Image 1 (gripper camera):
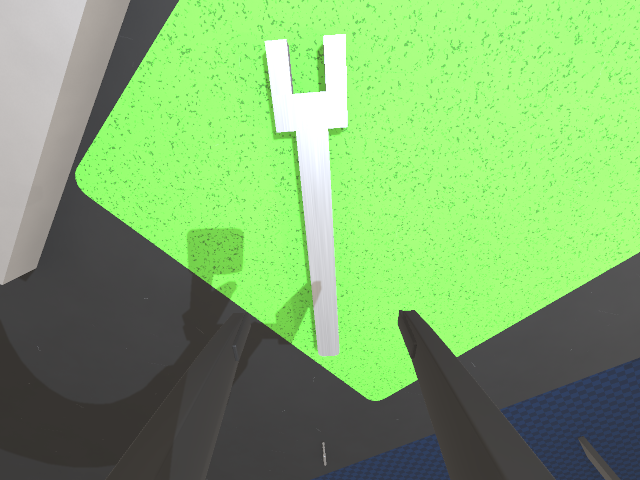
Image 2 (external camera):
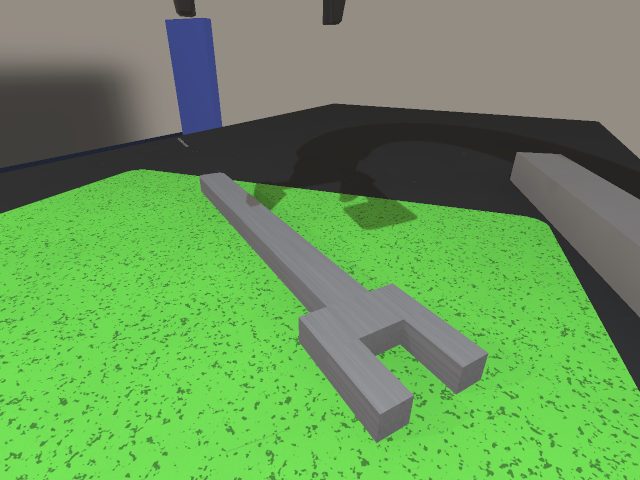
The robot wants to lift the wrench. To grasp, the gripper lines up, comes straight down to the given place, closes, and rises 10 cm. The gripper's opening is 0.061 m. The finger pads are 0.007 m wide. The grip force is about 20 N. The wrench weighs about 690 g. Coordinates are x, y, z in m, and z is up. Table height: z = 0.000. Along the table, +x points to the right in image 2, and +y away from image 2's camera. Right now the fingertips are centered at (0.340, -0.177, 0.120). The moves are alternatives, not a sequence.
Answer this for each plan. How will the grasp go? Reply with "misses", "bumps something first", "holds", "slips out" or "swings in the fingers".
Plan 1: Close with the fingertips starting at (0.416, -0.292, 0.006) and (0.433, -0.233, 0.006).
slips out
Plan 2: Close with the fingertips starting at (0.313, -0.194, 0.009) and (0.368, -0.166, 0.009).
holds
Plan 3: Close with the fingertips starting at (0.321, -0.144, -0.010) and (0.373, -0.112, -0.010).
bumps something first
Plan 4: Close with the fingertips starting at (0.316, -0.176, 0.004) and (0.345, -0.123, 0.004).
swings in the fingers
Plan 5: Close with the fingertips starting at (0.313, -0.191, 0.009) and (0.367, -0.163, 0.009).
holds
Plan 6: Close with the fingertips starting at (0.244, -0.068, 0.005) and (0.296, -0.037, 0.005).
swings in the fingers
